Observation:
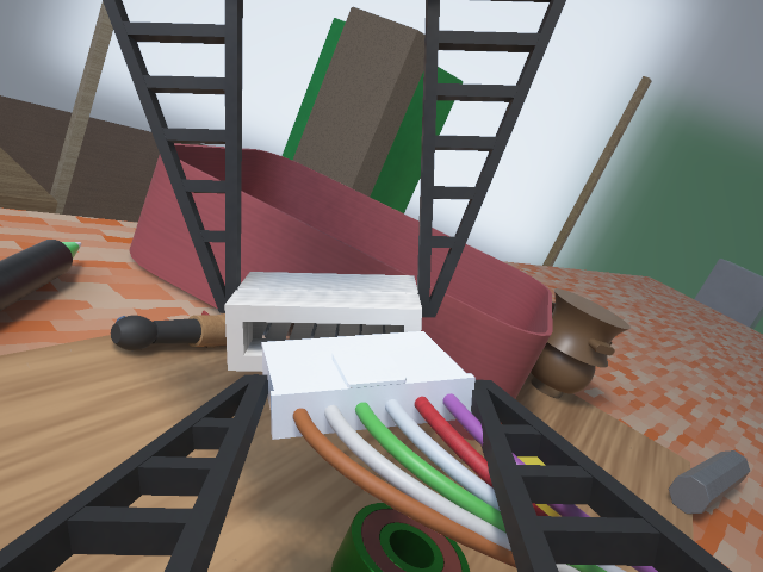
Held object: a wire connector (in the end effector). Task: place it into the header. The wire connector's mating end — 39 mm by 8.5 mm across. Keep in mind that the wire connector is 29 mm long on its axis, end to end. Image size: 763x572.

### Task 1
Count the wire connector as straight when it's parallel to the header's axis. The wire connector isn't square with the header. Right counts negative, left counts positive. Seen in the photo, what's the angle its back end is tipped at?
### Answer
-15°
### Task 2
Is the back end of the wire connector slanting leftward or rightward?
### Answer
It slants rightward.
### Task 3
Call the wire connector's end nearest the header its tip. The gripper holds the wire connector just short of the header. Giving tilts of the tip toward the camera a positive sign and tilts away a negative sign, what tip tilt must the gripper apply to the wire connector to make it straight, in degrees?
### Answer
+3°
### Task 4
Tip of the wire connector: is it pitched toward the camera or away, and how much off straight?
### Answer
Away, 3°
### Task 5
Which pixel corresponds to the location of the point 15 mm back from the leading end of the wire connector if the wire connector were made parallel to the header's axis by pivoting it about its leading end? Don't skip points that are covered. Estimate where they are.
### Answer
[341, 379]
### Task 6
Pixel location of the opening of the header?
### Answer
[323, 340]
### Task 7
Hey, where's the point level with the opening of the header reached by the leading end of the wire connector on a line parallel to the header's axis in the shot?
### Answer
[345, 344]
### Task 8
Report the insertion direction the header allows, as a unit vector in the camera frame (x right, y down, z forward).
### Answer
[0.00, -0.28, 0.96]
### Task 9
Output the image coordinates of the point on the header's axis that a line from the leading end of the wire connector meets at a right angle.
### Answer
[321, 348]
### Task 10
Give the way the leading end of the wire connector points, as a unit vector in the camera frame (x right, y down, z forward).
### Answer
[-0.26, -0.26, 0.93]
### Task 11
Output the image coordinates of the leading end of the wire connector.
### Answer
[344, 352]
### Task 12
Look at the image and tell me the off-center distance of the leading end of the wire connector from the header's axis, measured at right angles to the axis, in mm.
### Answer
5.6
